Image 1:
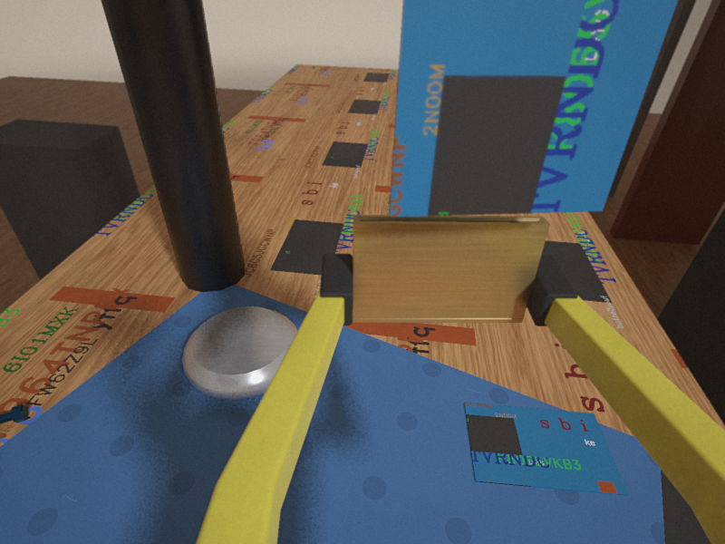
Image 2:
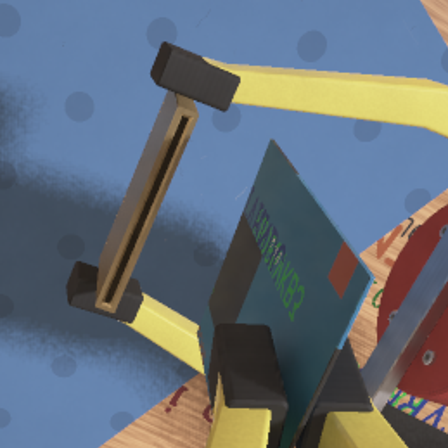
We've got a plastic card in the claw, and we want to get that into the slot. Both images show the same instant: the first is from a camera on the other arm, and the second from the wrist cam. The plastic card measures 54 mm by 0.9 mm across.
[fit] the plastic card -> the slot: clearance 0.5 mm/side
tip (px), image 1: (497, 213)
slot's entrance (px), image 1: (450, 219)
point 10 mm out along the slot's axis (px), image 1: (455, 188)
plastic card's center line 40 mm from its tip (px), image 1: (538, 25)
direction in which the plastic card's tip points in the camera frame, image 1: [-0.02, 0.84, 0.54]
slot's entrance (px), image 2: (144, 215)
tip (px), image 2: (233, 241)
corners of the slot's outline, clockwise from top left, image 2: (181, 118), (188, 121), (110, 303), (104, 301)
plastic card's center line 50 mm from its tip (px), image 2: (264, 328)
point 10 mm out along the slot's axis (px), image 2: (144, 228)
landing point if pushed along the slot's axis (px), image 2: (228, 226)
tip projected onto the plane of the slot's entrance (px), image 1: (489, 254)
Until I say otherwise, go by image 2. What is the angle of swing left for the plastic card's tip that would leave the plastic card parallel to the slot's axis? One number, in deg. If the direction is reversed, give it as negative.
-1
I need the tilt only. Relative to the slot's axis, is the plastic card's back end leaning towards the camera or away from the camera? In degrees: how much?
0°
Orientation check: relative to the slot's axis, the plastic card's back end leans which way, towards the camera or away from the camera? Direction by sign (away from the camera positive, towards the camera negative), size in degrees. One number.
0
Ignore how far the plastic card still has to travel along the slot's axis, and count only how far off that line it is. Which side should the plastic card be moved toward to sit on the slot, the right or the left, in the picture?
left
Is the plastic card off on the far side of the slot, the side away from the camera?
Yes
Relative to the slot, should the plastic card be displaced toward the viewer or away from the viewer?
Toward the viewer
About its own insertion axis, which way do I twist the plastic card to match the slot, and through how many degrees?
Clockwise, through 5 degrees.
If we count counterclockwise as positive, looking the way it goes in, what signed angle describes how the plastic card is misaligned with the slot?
5°
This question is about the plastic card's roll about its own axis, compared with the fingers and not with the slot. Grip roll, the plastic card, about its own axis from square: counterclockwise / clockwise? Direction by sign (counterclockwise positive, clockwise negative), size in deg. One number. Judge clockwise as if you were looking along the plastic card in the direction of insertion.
-14
